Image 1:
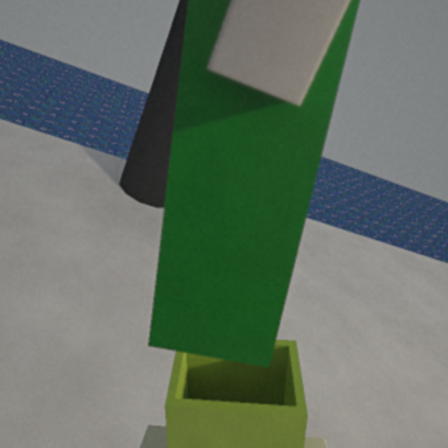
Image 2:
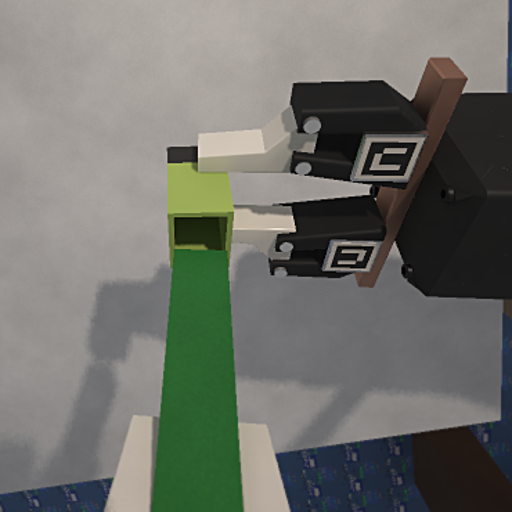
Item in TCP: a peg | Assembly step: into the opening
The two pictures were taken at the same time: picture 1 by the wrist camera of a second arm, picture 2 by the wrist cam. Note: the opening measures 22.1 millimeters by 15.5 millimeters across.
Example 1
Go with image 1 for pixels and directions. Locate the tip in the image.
(211, 330)
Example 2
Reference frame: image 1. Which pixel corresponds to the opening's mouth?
(236, 370)
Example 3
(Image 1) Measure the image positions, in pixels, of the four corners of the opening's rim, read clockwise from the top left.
(185, 339), (288, 345), (297, 406), (175, 398)
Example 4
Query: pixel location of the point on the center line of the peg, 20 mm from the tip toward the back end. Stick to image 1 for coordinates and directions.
(227, 237)
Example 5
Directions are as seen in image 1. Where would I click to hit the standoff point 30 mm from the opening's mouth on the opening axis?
(239, 237)
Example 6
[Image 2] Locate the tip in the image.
(200, 277)
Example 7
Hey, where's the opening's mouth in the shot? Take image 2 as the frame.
(200, 242)
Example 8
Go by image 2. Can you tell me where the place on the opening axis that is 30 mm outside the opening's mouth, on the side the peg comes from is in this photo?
(207, 332)
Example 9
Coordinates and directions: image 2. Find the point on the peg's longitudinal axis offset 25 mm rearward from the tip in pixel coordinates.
(199, 350)
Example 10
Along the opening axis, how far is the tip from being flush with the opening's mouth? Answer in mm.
9.2 mm
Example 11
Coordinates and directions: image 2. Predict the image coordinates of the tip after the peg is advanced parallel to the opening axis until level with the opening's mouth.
(198, 252)
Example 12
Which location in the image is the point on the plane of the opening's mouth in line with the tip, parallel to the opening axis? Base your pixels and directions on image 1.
(211, 366)
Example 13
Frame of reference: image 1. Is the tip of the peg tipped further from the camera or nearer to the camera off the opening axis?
Nearer
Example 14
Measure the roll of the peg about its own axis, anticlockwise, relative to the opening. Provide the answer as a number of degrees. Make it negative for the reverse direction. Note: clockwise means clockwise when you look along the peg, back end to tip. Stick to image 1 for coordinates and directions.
0
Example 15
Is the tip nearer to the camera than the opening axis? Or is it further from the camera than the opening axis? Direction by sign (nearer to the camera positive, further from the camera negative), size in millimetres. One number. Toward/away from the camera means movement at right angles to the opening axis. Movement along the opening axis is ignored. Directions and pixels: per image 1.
-0.7
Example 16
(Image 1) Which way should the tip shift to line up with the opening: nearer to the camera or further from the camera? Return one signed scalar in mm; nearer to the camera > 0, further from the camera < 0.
0.7
